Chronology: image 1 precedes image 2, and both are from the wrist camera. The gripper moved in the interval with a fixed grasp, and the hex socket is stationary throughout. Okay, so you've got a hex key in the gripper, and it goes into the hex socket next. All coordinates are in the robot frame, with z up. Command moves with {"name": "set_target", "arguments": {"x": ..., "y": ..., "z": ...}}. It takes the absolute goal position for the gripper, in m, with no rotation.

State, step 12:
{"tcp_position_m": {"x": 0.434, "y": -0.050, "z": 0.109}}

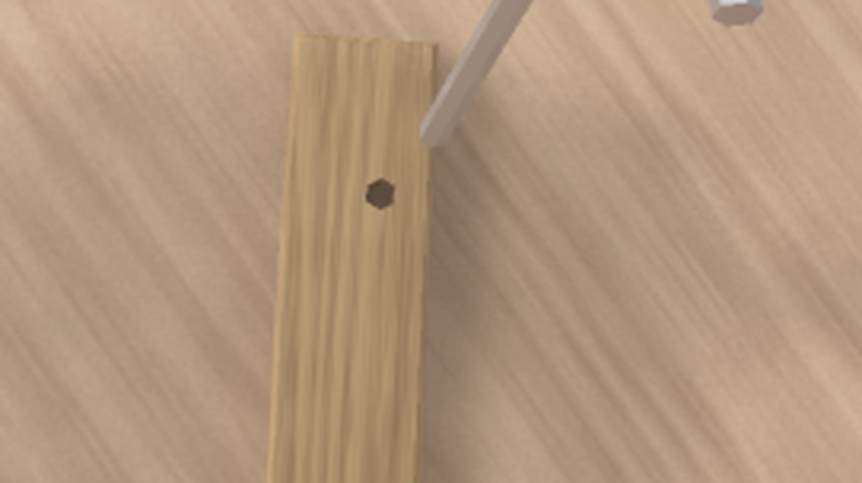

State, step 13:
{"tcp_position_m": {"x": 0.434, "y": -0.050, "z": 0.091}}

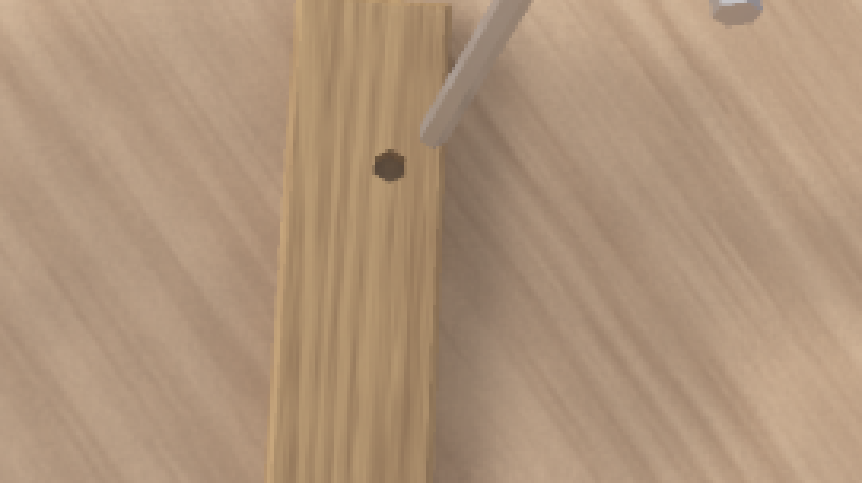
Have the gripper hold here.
{"name": "set_target", "arguments": {"x": 0.434, "y": -0.050, "z": 0.091}}
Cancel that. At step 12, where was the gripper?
{"x": 0.434, "y": -0.050, "z": 0.109}
